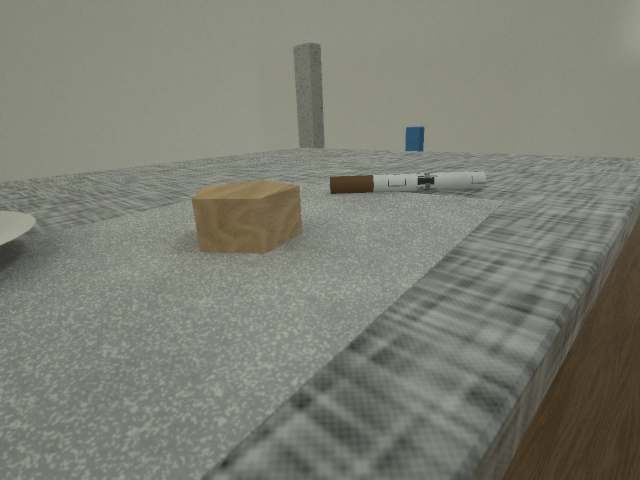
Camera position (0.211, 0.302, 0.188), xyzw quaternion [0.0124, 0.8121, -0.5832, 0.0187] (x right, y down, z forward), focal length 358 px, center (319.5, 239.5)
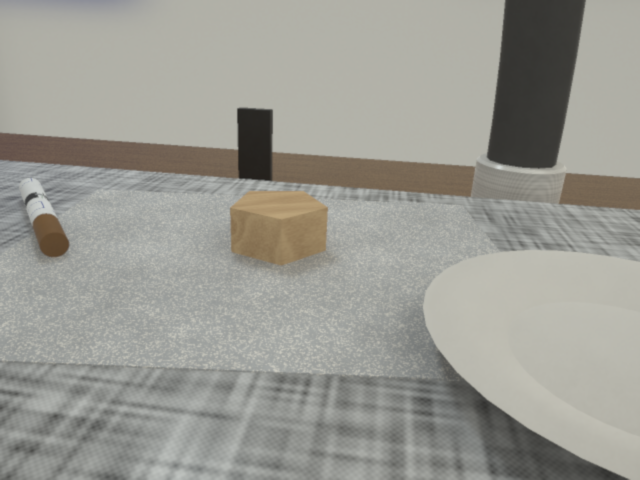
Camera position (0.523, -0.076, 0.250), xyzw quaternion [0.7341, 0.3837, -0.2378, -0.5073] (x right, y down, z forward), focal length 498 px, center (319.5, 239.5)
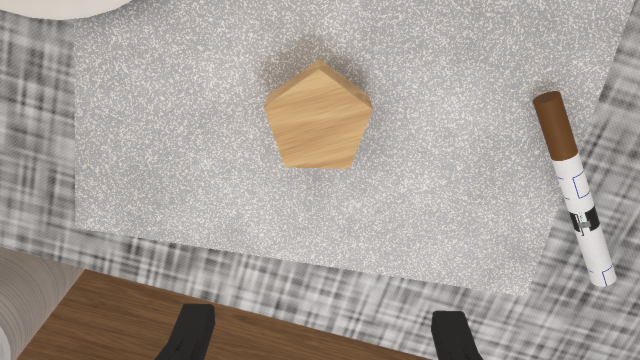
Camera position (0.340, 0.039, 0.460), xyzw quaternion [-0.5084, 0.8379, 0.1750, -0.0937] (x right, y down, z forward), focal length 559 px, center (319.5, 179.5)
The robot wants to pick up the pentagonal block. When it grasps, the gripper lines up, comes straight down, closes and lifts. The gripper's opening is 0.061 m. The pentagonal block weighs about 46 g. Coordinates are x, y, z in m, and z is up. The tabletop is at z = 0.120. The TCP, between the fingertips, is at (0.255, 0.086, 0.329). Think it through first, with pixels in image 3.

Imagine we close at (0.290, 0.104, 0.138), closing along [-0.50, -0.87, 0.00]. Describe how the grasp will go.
Open fingertips: (221, 80) and (325, 84)
Their height above the table: 0.018 m
Way in: a finger hits the pentagonal block at (339, 95).
Answer: A finger hits the pentagonal block on the way in.
